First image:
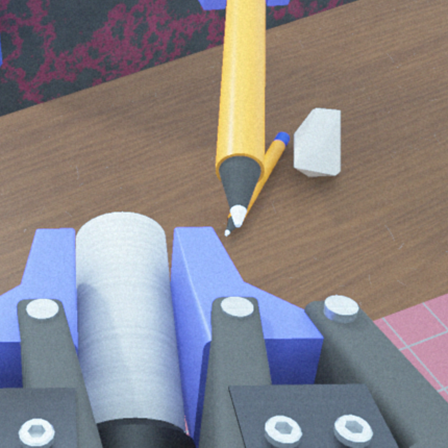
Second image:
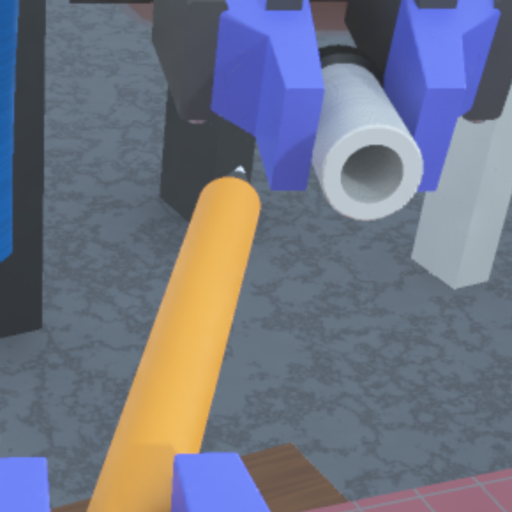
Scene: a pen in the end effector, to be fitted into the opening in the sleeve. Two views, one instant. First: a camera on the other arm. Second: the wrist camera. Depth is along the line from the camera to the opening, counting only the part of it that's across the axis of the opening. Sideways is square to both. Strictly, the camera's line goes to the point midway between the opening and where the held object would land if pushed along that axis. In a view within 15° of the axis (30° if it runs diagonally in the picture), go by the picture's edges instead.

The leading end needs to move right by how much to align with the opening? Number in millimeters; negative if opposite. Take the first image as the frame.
-23.6
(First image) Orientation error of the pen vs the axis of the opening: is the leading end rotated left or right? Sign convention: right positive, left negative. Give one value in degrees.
-10
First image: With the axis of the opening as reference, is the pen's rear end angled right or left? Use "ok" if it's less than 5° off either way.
Right
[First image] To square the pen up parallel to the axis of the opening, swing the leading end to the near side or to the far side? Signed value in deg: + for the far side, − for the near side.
5
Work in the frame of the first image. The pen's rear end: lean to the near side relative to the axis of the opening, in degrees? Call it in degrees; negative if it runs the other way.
-5
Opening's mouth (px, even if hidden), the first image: (120, 239)
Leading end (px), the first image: (237, 225)
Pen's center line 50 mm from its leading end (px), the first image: (243, 77)
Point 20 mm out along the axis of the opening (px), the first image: (116, 166)
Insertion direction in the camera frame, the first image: [0.00, 0.76, -0.65]
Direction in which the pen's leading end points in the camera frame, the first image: [-0.18, 0.71, -0.67]
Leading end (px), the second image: (240, 169)
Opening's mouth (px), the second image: (372, 174)
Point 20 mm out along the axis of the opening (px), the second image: (392, 216)
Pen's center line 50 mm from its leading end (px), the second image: (200, 301)
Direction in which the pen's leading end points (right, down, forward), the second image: [0.27, -0.56, 0.79]
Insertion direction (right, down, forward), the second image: [0.08, -0.53, 0.85]
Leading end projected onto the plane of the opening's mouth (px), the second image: (239, 165)
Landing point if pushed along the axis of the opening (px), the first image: (239, 234)
